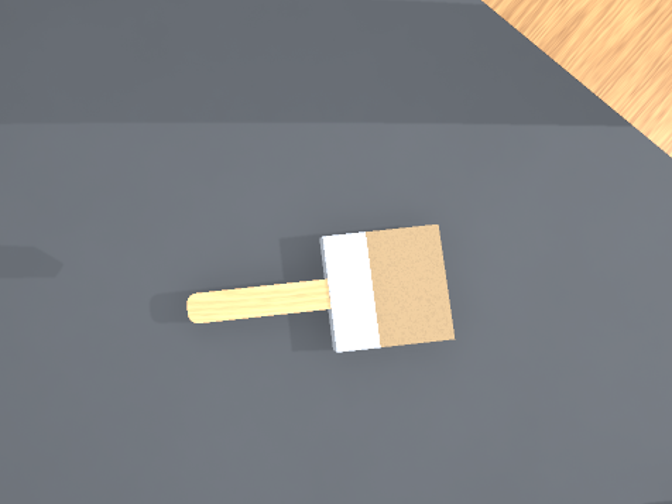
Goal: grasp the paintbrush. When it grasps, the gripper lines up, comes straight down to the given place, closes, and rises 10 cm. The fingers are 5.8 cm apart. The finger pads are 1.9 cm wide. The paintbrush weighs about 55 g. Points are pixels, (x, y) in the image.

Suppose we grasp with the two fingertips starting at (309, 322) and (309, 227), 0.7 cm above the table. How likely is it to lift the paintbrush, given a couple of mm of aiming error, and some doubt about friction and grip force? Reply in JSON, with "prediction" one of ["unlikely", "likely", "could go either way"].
{"prediction": "likely"}
